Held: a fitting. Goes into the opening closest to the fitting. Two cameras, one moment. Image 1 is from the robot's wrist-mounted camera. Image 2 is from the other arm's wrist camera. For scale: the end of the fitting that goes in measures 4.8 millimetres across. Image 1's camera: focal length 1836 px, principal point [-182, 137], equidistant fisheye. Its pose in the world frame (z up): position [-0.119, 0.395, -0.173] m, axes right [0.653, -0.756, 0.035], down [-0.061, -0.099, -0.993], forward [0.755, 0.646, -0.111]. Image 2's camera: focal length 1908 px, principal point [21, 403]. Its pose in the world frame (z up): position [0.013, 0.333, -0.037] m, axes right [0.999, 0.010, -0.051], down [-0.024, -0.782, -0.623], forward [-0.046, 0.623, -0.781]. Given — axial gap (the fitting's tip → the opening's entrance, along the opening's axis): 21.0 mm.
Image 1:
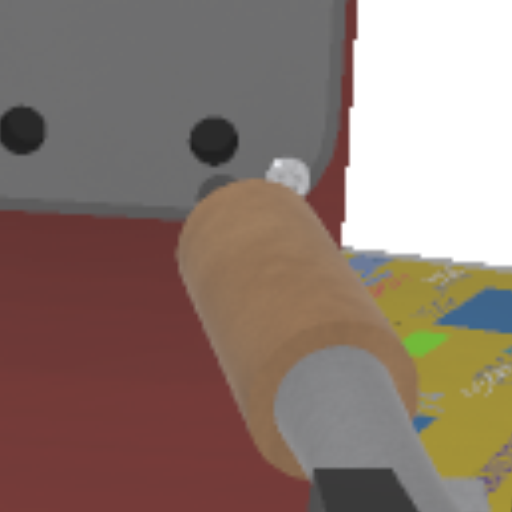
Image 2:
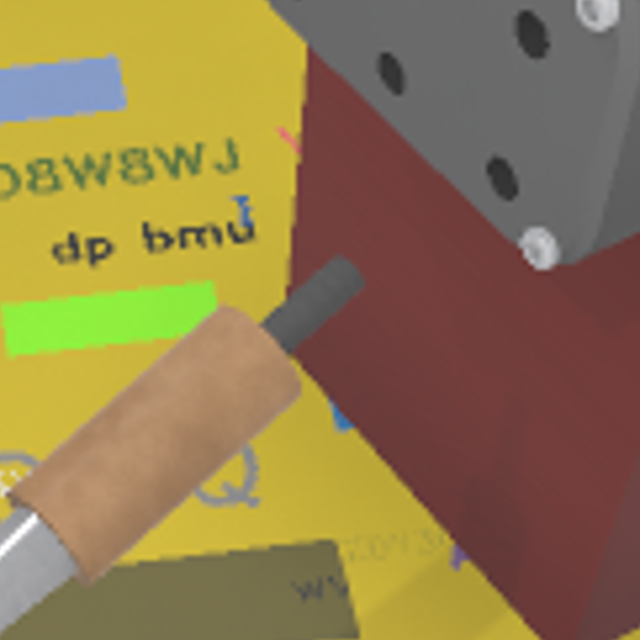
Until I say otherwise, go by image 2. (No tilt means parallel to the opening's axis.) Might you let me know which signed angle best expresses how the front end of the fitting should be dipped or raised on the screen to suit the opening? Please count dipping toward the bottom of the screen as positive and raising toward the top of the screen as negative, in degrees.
+15°
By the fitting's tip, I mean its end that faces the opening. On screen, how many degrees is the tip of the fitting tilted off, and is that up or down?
15°, up
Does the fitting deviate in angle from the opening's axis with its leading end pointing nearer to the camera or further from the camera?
Nearer
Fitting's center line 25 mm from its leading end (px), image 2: [188, 414]
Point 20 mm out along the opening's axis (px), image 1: [218, 162]
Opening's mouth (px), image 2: [502, 178]
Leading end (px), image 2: [349, 271]
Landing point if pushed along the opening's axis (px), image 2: [500, 200]
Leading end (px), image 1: [220, 196]
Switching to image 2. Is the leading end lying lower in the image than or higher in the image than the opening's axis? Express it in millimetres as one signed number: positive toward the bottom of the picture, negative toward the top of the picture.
2
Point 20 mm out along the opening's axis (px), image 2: [358, 247]
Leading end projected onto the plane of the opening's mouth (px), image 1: [215, 170]
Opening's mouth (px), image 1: [213, 141]
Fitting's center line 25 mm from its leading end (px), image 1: [275, 295]
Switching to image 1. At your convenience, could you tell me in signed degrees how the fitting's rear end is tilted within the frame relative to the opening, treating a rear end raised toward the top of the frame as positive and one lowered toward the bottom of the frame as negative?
-12°
